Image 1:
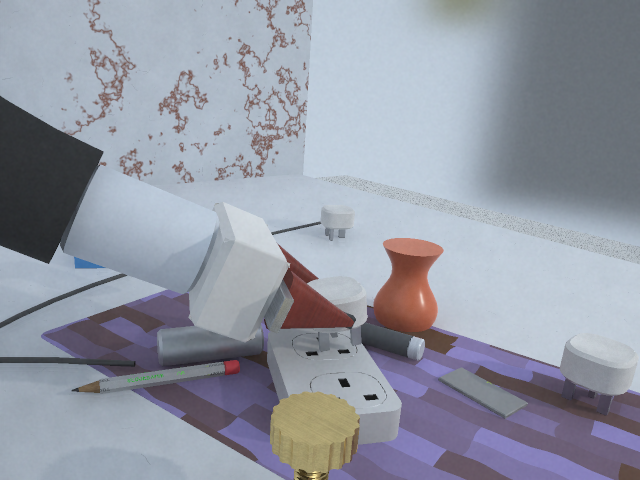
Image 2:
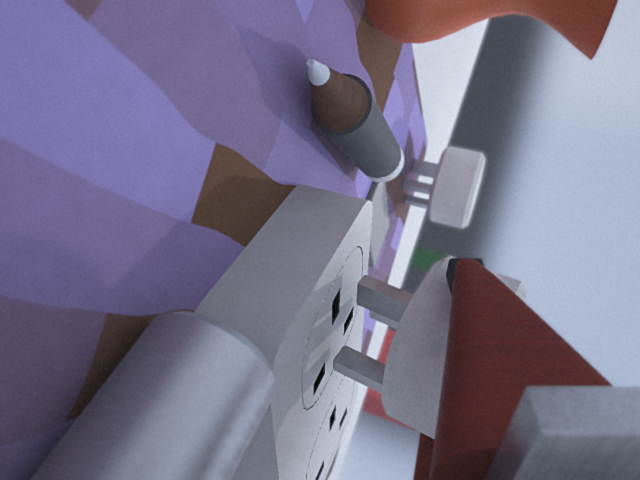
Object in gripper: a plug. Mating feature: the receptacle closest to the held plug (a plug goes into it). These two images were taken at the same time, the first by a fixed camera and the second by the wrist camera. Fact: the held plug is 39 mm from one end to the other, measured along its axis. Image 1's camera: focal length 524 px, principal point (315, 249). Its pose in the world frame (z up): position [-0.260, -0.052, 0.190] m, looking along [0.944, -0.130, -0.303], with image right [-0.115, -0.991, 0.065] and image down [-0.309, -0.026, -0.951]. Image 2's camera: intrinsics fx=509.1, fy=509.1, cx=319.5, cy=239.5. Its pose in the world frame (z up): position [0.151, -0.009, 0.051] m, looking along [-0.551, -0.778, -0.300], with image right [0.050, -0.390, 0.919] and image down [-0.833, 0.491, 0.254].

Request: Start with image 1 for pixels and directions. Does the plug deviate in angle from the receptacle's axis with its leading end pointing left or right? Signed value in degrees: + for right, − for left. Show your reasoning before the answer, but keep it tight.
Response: Leading end at (336, 340)
30 mm back along its center line: (334, 300)
If it were straight, that would be at (339, 299)
The difference has a component of 5.8 px left
At about 1.5 px/mm, that's 5.8 / 1.5 = 3.9 mm
Its back end leans asin(3.9 / 30) = 7° that way, so its leading end points right
Answer: 7
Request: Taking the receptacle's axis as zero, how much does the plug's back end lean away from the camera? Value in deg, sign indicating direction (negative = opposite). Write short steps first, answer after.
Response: Leading end at (336, 340)
30 mm back along its center line: (334, 300)
If it were straight, that would be at (339, 299)
The difference has a component of 0.8 px toward the camera
At about 0.59 px/mm, that's 0.8 / 0.59 = 1.4 mm
Its back end leans asin(1.4 / 30) = 3° that way, so its leading end points away from the camera
Answer: -3
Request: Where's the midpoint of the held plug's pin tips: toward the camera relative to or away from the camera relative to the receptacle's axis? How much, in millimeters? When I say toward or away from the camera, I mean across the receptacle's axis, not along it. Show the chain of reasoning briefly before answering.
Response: Image 1: leading end at (336, 340), receptacle at (324, 345)
Image 2: leading end at (357, 307), receptacle at (335, 326)
Let g be the gap along the axis, d the offset away from image 1's camera, and s the offset to the right in image 1
s ≈ 8.0 mm
In image 1 it looks 4.2 mm out along the axis: 0.88 g + 0.47 d - 0.01 s = 4.2
In image 2 it looks -6.7 mm across the axis (down is positive): -0.83 d - 0.56 s = -6.7
Solving: g = 3.4 mm, d = 2.7 mm
Answer: 2.7 mm away
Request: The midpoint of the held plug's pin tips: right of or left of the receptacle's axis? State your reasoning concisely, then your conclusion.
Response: Leading end at (336, 340), receptacle at (324, 345)
Gap along the axis ≈ 3.4 mm
Pushed straight in, it lands at (336, 344)
Its miss has a component of 11.7 px right
Scale that way ≈ 1.46 px/mm
Offset = 11.7 / 1.46 = 8.0 mm
Answer: Right
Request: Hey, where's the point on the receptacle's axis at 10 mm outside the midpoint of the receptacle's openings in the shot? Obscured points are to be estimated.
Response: (325, 332)
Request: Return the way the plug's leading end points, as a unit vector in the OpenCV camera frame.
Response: [0.07, 0.94, 0.34]
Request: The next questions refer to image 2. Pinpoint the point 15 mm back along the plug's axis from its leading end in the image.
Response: (407, 329)
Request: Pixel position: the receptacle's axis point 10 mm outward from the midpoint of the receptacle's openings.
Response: (370, 337)
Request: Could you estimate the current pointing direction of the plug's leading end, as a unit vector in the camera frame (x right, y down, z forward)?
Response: [-0.86, -0.33, 0.39]
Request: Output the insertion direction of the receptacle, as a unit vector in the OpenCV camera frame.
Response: [-0.92, -0.25, 0.30]
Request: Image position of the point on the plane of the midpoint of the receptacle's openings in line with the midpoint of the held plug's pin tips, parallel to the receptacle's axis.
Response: (346, 304)
